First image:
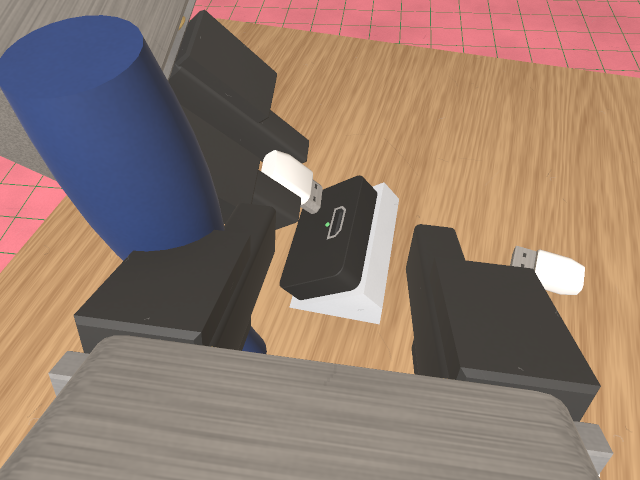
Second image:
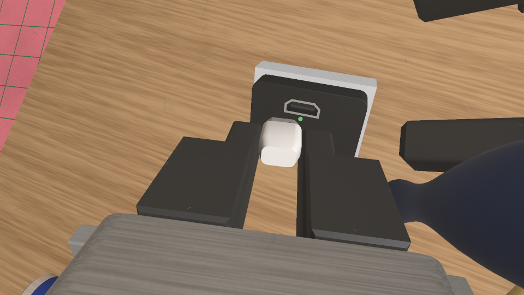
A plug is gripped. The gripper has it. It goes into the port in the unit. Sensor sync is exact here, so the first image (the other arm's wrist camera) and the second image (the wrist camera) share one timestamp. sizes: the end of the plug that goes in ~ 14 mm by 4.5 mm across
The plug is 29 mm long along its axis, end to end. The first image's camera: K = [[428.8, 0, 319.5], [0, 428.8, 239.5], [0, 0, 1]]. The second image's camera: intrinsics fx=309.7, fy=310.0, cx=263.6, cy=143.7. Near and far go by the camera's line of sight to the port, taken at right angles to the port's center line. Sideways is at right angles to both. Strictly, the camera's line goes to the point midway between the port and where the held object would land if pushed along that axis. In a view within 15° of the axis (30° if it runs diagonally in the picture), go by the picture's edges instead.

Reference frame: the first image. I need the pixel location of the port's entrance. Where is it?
(337, 221)
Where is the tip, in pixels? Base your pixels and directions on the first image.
(318, 198)
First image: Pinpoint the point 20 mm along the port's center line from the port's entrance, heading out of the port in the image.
(306, 193)
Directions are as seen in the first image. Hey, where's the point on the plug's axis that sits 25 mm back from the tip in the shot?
(275, 169)
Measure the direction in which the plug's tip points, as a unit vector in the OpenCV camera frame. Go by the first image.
[0.66, 0.39, 0.64]
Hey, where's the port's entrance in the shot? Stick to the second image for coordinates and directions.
(302, 108)
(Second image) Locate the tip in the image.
(282, 122)
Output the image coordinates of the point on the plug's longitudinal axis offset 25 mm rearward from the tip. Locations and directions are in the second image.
(279, 152)
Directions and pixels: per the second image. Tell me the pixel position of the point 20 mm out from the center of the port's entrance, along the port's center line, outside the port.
(293, 126)
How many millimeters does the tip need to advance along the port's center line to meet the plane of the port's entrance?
10.2 mm
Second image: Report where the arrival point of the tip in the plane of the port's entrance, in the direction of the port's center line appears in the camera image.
(287, 113)
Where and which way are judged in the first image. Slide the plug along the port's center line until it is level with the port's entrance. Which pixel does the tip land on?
(332, 212)
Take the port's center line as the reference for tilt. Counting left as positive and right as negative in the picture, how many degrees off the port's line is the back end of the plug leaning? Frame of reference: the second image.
-10°
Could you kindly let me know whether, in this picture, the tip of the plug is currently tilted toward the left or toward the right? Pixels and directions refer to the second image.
The tip is tilted toward the left.
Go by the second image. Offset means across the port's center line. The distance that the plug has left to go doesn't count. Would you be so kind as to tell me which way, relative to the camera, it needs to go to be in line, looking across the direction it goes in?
Toward the camera
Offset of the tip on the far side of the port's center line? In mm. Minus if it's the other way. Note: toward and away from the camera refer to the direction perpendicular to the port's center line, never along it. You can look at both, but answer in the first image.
7.4
